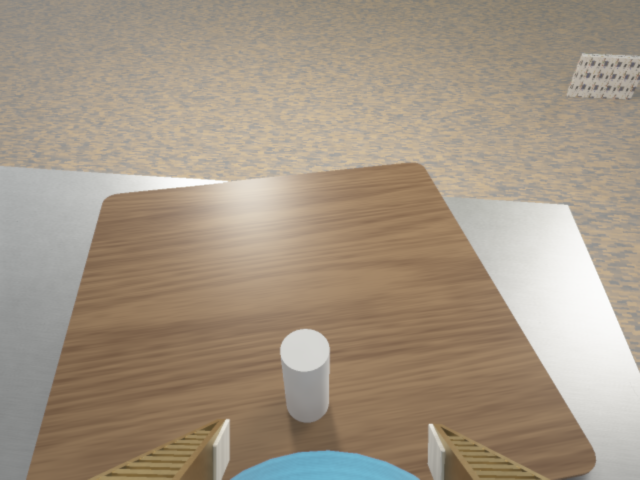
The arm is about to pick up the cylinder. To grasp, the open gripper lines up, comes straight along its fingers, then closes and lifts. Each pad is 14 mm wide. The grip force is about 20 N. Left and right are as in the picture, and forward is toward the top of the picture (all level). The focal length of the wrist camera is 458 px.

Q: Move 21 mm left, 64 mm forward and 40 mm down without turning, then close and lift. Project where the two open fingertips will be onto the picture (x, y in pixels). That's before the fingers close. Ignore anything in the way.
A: [216, 343] and [349, 345]

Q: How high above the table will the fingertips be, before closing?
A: 48 mm

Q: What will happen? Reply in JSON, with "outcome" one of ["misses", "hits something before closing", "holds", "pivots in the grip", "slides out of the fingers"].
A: {"outcome": "holds"}

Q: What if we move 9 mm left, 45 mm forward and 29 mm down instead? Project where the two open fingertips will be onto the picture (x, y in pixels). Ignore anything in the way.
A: [233, 366] and [380, 369]

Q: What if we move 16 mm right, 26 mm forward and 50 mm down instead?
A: [290, 428] and [437, 431]
